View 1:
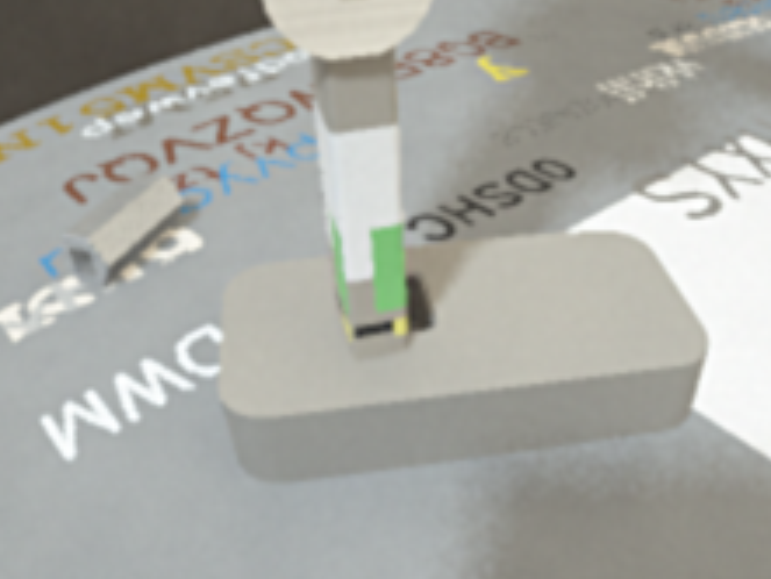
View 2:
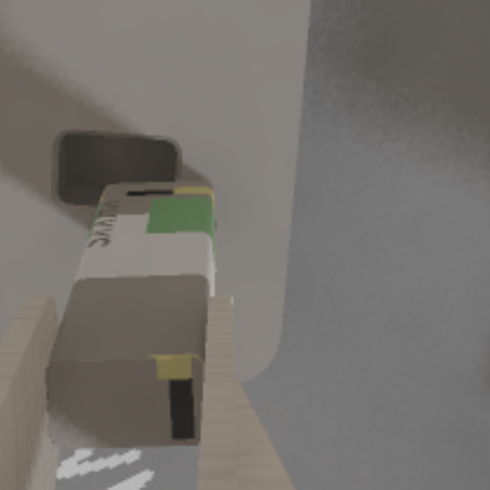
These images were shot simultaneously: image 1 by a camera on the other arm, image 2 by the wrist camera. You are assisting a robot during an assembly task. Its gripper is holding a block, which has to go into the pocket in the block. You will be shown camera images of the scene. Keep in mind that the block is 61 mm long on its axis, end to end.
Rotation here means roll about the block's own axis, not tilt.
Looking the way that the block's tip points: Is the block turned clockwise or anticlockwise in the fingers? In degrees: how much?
2.4° anticlockwise
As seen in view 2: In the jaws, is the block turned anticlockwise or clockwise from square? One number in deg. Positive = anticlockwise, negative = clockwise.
+2.4
